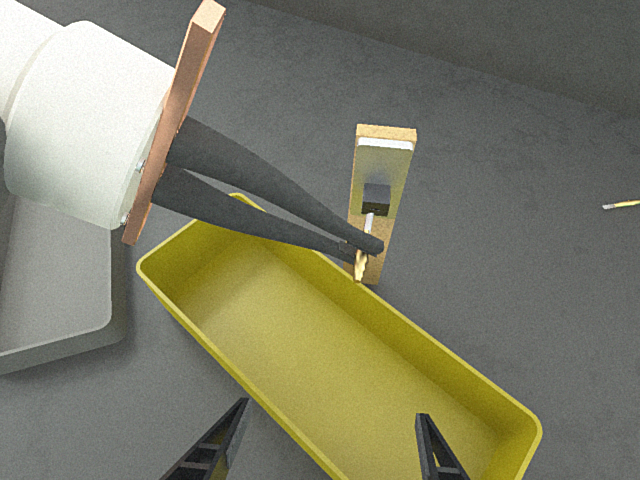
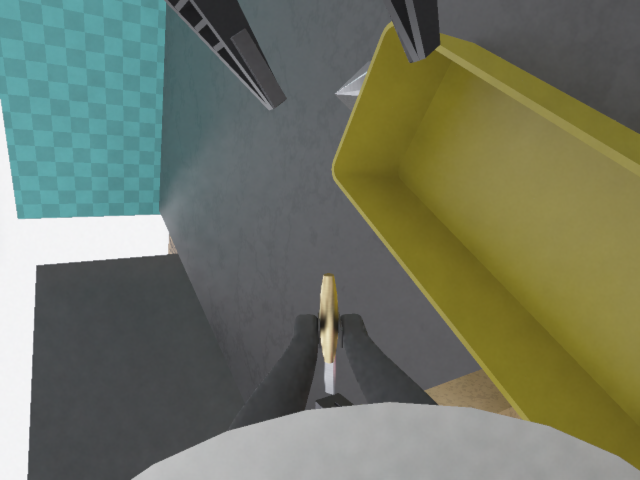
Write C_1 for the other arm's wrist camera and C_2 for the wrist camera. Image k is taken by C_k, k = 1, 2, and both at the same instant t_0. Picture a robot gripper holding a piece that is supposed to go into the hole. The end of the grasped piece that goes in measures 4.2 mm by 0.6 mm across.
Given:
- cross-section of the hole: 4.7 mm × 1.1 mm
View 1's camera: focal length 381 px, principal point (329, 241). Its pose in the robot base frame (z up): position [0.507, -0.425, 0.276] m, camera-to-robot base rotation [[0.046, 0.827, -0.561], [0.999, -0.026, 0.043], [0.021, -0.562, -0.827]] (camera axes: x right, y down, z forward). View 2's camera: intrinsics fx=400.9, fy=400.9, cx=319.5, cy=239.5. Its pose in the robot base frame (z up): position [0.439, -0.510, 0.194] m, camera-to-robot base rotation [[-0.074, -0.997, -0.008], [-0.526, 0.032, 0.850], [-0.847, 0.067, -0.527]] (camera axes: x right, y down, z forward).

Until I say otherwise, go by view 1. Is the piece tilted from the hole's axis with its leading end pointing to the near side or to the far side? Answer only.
Far side
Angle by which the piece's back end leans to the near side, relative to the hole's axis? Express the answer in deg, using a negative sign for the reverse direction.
5
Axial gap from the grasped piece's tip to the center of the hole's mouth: 8.0 mm
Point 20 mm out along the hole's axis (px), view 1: (373, 239)
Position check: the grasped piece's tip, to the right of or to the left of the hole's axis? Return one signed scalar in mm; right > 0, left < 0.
-2.7
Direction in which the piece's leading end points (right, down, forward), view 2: [0.01, 0.96, 0.27]
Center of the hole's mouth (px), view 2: (338, 405)
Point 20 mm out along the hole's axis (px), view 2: (339, 352)
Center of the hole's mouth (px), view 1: (375, 209)
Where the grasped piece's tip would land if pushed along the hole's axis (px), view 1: (370, 201)
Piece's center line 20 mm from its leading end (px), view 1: (364, 243)
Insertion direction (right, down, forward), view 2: [-0.01, 0.99, 0.15]
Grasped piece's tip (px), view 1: (369, 213)
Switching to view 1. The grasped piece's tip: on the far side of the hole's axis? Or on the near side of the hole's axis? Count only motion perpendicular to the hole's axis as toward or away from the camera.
Near side
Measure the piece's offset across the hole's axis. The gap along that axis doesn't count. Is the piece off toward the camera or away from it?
toward
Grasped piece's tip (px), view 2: (329, 393)
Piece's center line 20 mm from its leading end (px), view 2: (329, 339)
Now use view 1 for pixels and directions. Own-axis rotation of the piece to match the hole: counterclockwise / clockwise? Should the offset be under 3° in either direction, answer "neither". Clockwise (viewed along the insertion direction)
Clockwise
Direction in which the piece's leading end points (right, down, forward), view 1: [0.20, -0.76, 0.62]
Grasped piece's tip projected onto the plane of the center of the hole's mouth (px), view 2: (329, 415)
